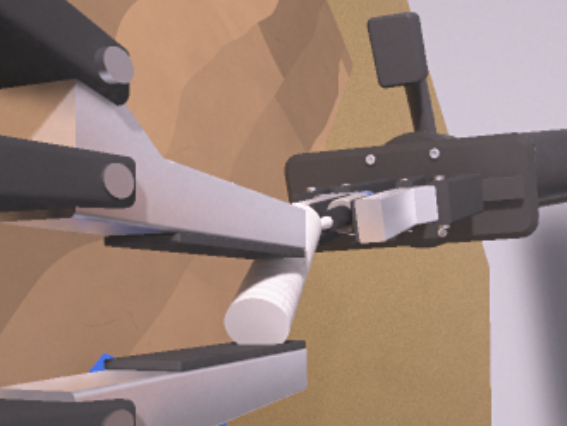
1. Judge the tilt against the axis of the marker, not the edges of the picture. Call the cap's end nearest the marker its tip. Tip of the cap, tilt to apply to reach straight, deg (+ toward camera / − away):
4.9°

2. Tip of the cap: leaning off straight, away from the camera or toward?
Away

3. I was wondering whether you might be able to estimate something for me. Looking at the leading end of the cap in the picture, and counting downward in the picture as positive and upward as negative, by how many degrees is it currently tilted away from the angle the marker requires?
-18.5°

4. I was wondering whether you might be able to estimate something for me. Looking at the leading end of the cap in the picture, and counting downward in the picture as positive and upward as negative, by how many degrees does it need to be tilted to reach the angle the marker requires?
+18.5°

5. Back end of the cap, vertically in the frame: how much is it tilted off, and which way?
18.5°, down

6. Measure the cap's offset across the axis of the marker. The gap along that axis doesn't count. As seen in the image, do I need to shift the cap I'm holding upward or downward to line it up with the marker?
downward

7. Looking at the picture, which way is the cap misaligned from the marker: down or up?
Up

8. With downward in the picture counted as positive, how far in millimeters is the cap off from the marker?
-2.2 mm
